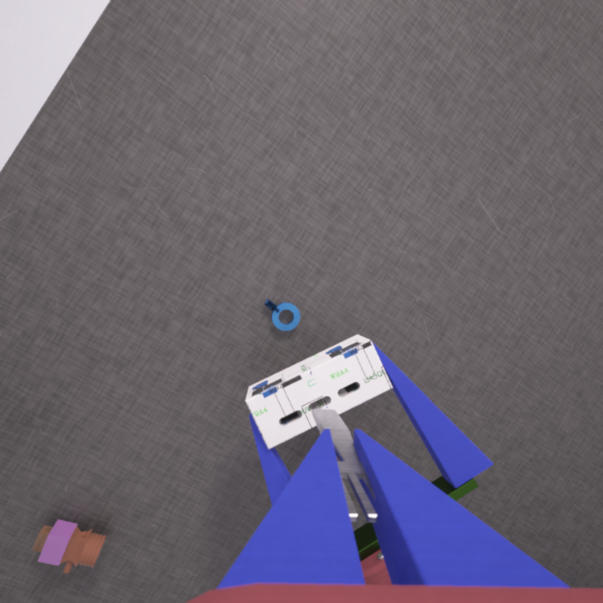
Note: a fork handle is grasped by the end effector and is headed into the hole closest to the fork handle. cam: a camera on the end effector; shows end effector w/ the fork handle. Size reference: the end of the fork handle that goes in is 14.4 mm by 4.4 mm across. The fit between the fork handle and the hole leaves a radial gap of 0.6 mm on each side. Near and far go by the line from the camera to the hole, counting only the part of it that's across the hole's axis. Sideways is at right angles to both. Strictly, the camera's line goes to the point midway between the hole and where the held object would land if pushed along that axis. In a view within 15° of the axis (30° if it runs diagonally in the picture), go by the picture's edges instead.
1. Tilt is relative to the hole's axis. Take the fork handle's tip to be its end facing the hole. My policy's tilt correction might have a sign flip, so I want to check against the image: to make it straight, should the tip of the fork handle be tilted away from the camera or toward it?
The tip should be tilted toward the camera.
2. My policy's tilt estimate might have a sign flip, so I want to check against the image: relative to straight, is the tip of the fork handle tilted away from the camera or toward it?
The tip is tilted away from the camera.
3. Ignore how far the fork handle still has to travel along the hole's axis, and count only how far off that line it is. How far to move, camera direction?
2.0 mm away from the camera.
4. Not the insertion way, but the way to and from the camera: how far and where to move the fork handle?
2.0 mm farther from the camera
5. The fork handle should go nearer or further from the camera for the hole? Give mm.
Further, 2.0 mm.
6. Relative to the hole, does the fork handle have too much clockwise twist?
Yes.
